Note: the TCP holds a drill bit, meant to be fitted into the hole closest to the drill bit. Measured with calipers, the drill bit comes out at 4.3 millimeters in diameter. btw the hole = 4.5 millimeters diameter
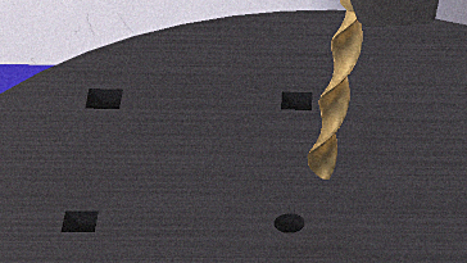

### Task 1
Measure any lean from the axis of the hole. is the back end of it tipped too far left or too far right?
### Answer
right

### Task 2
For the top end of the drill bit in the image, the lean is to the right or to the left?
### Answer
right

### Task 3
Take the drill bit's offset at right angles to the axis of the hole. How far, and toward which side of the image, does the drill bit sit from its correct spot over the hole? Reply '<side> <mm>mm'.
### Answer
right 4mm

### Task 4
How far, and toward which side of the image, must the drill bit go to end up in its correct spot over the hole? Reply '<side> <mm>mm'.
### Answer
left 4mm

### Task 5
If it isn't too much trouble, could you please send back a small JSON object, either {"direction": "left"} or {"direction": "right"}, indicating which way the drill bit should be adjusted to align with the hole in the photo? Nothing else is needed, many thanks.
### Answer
{"direction": "left"}

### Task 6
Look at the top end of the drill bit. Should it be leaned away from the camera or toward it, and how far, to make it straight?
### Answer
Away from the camera, 4 degrees

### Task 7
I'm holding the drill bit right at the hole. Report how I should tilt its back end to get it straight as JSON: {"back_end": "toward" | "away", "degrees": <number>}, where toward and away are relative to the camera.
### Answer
{"back_end": "away", "degrees": 4}

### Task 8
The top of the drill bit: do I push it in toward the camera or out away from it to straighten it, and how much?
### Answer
Out away from the camera, 4 degrees

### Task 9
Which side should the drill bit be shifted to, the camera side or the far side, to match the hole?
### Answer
The camera side, 3 mm.

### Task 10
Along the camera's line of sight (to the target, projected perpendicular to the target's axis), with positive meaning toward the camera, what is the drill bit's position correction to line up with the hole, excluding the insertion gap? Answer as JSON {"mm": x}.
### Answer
{"mm": 3}

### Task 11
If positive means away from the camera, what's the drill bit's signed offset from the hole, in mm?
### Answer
+3 mm
